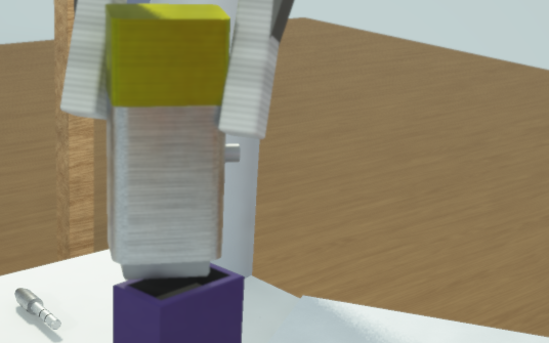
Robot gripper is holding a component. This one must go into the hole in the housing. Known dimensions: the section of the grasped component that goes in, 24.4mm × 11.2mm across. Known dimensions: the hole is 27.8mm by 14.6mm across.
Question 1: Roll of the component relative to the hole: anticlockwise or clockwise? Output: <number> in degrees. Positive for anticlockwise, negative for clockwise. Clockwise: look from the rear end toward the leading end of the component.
-34.6

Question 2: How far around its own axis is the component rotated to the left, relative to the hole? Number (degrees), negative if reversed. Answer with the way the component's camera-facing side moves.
34.6

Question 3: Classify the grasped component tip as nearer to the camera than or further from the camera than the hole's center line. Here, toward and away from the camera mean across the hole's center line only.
nearer

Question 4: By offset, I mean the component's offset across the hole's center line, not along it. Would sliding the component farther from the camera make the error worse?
No
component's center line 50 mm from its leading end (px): (165, 101)

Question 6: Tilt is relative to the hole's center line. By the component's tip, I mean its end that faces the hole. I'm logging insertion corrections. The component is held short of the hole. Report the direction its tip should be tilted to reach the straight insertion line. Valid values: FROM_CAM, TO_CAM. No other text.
TO_CAM

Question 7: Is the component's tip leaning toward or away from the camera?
It's leaning away from the camera.
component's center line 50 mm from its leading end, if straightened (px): (167, 99)
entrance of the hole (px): (179, 280)

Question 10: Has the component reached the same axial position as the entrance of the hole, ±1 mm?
no
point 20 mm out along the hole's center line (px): (181, 215)
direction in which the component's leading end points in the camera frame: [-0.05, 0.94, 0.35]
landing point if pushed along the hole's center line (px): (163, 282)

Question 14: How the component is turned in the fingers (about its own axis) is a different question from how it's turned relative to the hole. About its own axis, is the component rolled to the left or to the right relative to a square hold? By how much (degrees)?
right, 28.5°

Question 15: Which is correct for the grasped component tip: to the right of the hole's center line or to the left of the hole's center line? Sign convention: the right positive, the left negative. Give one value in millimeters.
-4.6

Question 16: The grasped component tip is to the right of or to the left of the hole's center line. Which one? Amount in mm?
left, 4.6 mm
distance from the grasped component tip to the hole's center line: 5.0 mm
